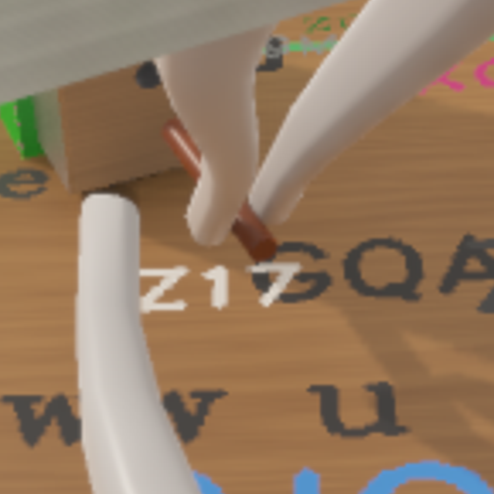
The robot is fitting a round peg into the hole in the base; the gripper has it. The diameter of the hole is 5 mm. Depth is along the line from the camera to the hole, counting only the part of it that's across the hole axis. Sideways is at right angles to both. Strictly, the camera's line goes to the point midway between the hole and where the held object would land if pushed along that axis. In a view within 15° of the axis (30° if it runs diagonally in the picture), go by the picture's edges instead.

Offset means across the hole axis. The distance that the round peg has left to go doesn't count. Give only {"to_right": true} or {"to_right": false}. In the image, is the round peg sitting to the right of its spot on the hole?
{"to_right": false}
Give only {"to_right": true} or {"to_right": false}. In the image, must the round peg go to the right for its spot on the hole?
{"to_right": true}
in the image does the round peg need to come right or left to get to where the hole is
right
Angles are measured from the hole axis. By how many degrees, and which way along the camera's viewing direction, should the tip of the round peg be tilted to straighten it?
4.3° away from the camera
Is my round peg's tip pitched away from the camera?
No.
